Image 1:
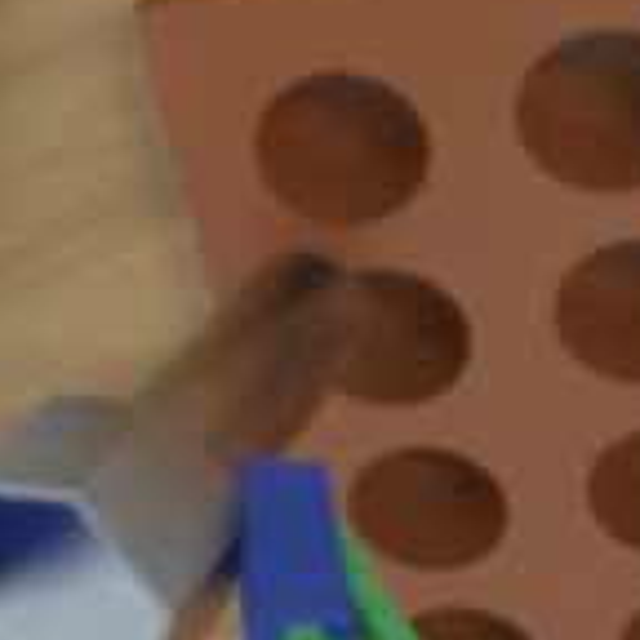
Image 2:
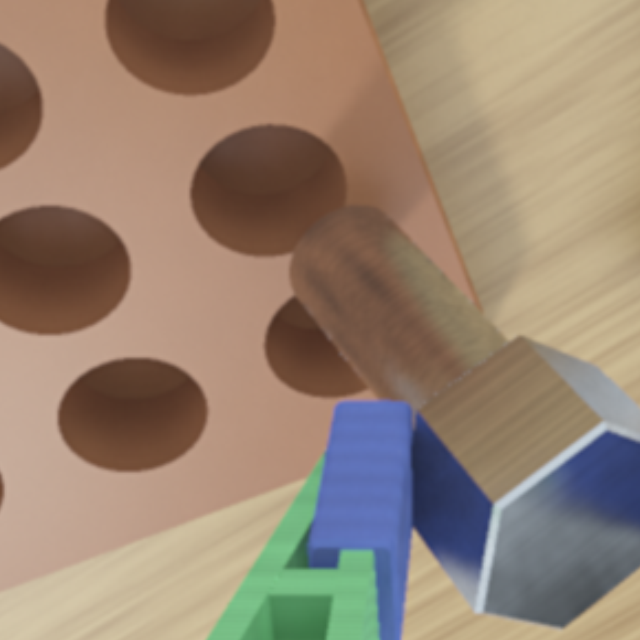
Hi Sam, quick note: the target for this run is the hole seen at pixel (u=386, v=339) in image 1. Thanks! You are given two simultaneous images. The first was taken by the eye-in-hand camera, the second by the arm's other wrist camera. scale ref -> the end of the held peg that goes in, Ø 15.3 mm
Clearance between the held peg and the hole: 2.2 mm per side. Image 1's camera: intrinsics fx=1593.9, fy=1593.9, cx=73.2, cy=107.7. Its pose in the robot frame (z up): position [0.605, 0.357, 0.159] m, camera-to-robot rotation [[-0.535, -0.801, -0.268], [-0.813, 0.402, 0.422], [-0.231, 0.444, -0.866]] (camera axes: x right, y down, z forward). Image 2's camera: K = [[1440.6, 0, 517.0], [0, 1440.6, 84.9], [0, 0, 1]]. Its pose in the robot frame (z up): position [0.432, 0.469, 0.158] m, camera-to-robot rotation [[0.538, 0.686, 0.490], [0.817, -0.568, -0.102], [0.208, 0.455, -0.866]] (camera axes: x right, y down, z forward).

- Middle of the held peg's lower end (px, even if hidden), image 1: (318, 304)
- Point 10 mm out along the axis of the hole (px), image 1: (380, 390)
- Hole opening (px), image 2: (269, 192)
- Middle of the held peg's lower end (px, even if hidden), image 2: (340, 252)
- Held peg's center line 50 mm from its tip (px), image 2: (554, 497)
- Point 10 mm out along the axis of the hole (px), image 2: (274, 235)
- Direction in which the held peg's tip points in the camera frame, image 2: [-0.52, -0.40, 0.75]
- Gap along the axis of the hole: 0.49 cm
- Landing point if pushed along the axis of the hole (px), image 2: (336, 231)
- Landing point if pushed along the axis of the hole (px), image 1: (322, 281)

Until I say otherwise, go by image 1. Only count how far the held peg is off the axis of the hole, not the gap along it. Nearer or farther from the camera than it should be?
nearer

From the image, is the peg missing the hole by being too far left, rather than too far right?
Yes

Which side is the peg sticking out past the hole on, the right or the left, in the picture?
left
